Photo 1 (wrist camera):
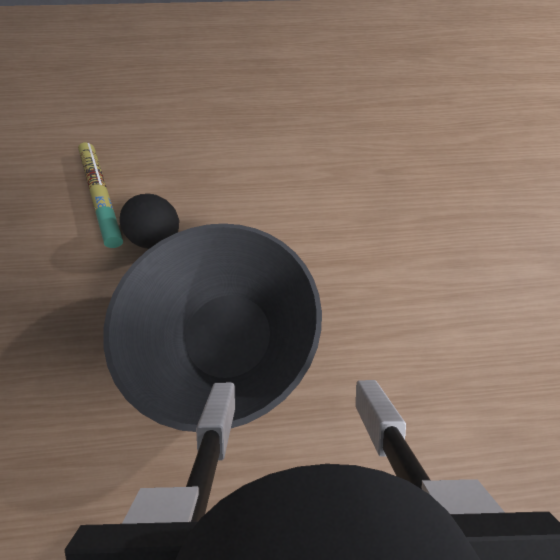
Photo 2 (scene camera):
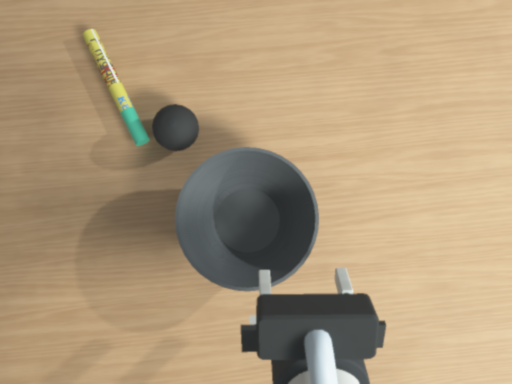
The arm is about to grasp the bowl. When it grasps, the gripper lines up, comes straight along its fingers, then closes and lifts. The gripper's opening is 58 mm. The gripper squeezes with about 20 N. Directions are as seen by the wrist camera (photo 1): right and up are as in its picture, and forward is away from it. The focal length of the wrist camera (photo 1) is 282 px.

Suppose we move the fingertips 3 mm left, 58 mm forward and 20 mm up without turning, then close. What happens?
It swings in the fingers, since they grip too far from its center of mass.

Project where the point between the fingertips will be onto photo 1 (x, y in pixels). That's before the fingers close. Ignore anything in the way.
[286, 331]
